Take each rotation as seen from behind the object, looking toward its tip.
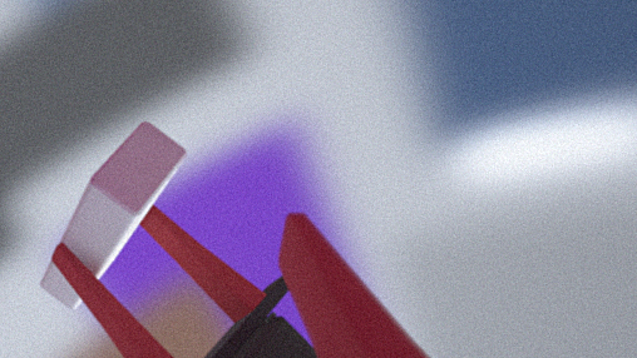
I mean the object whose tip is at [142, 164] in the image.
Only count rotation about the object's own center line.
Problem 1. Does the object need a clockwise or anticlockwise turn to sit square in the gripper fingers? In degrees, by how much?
anticlockwise, 10.9 deg

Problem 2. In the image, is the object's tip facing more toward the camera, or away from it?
toward
